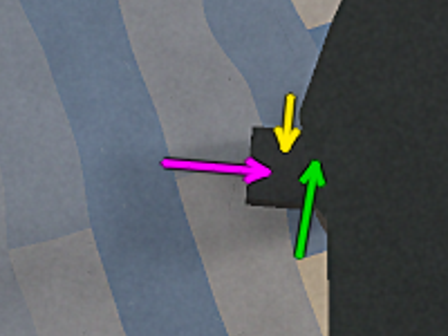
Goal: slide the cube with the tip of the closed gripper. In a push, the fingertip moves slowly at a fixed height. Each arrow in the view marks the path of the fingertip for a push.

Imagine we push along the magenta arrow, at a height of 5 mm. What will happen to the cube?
It slides along with almost no turn.

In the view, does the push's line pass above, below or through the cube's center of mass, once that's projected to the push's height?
Through it

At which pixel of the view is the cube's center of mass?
(283, 169)

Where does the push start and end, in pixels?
From (165, 163) to (266, 171)
